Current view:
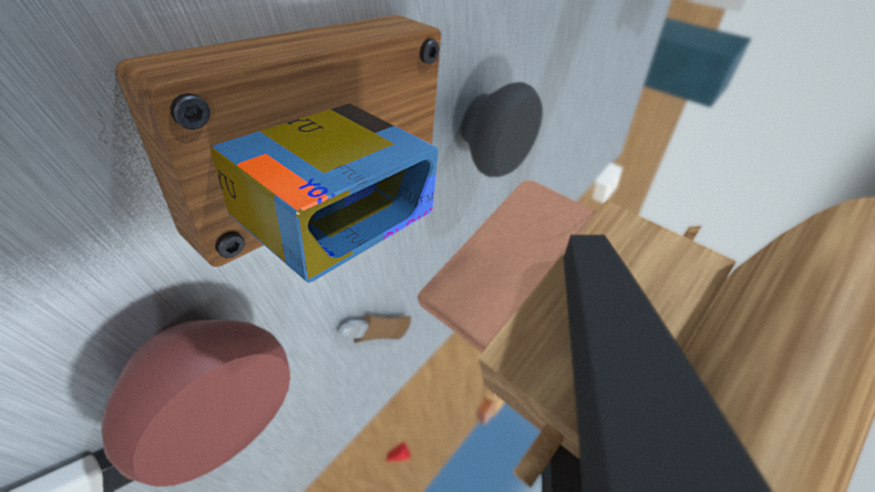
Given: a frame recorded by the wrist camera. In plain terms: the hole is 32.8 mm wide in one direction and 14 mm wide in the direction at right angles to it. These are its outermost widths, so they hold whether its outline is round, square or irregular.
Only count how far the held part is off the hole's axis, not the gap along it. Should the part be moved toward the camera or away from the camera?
away from the camera
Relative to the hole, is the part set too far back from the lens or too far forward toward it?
Too far forward toward the lens, 5.2 mm.
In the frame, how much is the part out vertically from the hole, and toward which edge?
4.0 mm, toward the top edge
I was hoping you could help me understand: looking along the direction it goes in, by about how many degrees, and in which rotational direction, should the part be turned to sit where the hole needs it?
20° clockwise
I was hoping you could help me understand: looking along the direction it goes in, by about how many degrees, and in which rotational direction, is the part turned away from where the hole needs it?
20° counterclockwise
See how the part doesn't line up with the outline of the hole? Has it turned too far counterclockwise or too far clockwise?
counterclockwise
